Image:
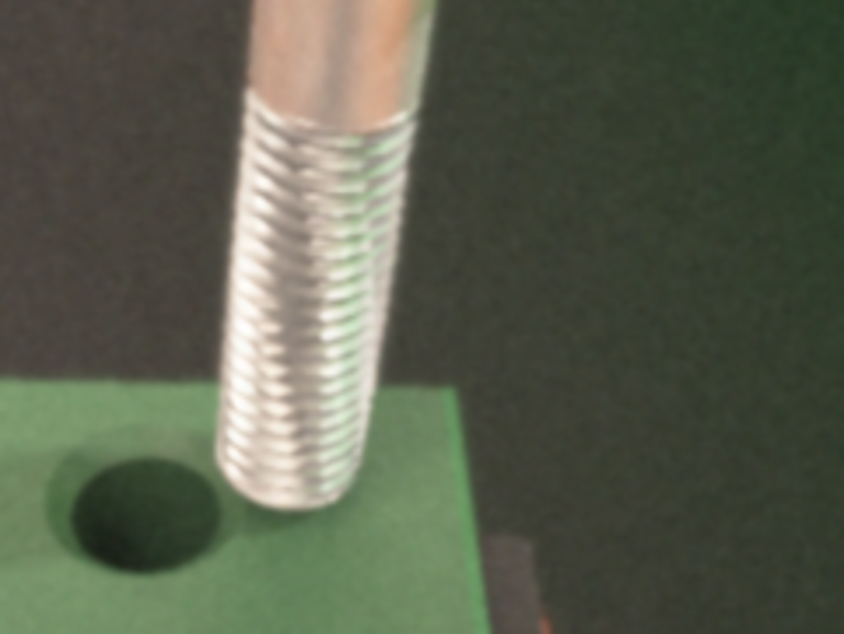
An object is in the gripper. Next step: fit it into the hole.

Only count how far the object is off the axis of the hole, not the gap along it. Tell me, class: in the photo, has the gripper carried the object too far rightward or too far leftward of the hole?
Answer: It has carried it too far rightward.
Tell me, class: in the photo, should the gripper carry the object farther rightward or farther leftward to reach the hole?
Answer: It should carry it farther leftward.
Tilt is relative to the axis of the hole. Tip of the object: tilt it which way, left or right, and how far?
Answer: 3.6° to the right
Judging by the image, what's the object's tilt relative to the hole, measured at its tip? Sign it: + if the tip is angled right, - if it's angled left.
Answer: -3.6°
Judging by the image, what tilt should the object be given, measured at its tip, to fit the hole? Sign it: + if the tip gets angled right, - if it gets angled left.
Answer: 3.6°
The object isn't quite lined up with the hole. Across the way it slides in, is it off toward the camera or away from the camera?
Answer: away
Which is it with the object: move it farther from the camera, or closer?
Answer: Move it closer to the camera, 2.2 mm.
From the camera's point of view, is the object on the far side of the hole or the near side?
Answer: The far side
